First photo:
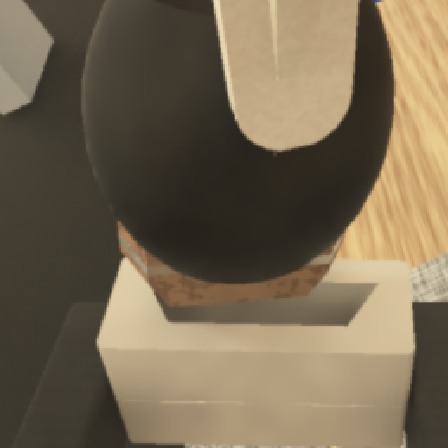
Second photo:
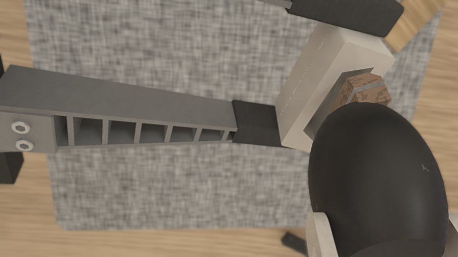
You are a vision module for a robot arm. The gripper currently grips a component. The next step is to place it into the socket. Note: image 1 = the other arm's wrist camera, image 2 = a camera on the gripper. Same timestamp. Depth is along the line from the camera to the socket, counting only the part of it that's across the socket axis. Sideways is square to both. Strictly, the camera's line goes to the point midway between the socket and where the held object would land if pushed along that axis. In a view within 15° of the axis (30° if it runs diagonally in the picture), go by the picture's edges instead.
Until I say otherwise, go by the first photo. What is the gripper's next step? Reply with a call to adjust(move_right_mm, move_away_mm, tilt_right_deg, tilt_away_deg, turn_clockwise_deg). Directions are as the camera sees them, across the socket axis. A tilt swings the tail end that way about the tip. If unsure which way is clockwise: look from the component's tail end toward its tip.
adjust(2.9, -2.0, -6, 1, 12)
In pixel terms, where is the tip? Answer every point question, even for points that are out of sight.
(237, 287)
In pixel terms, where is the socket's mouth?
(260, 301)
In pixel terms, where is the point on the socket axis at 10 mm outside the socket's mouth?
(255, 252)
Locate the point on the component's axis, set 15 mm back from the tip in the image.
(239, 209)
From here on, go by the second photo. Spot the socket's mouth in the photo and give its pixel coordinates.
(331, 107)
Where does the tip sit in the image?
(342, 103)
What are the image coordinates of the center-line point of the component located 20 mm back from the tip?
(358, 155)
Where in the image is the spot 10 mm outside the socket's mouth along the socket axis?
(339, 128)
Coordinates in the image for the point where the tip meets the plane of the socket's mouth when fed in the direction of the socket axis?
(341, 100)
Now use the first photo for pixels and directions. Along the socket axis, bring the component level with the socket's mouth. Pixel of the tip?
(238, 293)
